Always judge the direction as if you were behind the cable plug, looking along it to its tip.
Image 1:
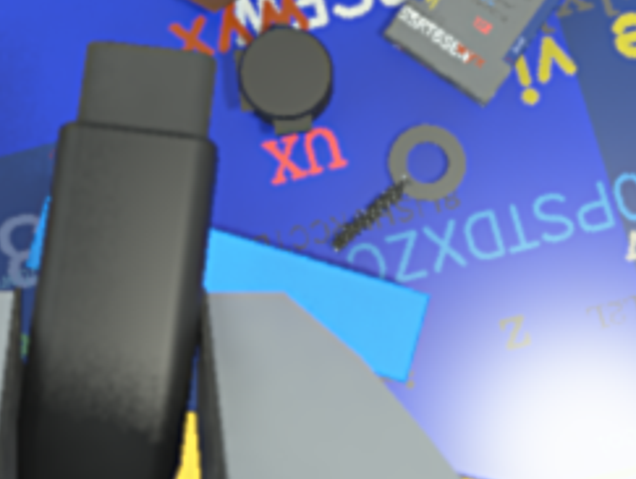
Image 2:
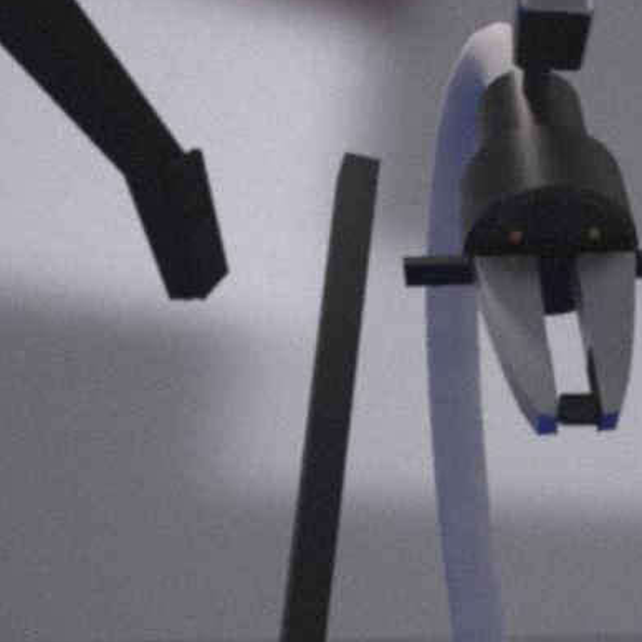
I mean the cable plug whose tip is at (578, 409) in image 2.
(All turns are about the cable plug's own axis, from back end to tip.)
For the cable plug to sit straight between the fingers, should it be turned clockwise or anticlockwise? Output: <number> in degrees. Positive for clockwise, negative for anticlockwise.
+4
